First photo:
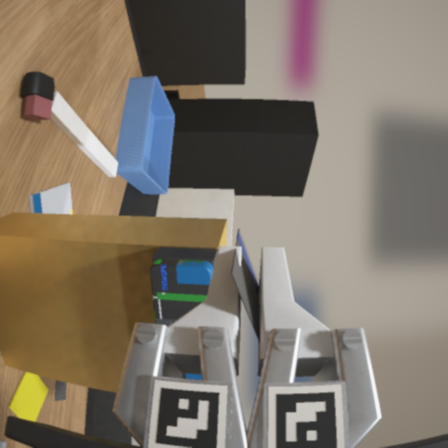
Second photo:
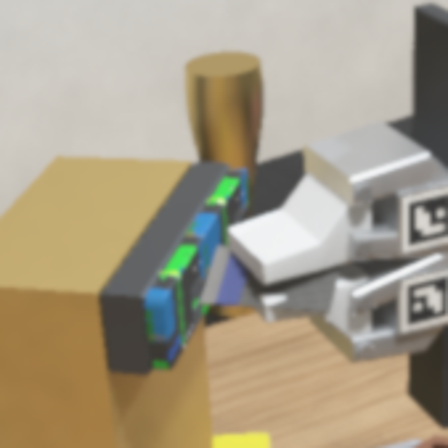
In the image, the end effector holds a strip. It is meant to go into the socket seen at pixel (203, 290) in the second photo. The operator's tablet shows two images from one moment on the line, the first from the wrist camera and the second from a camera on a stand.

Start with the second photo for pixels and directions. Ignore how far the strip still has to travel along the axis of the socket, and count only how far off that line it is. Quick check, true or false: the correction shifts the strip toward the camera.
False
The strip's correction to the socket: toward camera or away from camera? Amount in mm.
Away from camera, 57 mm.
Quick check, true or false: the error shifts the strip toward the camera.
True
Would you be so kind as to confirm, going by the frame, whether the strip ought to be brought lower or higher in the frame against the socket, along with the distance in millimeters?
Lower, 5 mm
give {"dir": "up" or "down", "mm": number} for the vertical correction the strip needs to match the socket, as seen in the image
{"dir": "down", "mm": 5}
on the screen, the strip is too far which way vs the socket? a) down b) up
b
